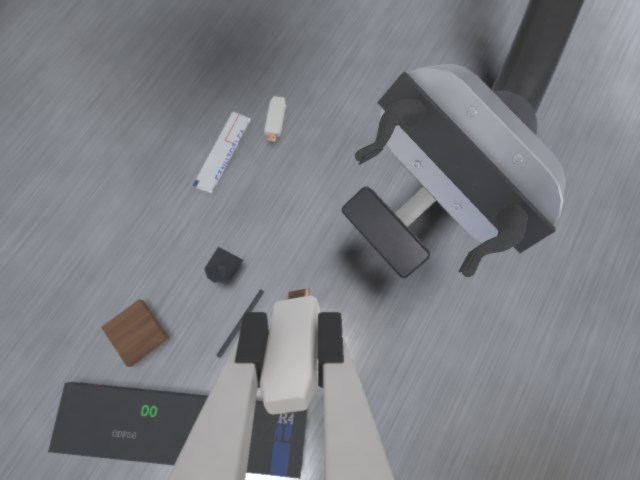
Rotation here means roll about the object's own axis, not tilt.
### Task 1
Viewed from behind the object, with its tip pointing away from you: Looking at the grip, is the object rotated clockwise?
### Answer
No
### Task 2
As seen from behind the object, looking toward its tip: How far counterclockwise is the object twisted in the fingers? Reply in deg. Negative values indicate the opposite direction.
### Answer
15
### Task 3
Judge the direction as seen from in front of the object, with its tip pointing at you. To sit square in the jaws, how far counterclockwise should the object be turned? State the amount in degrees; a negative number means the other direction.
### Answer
15
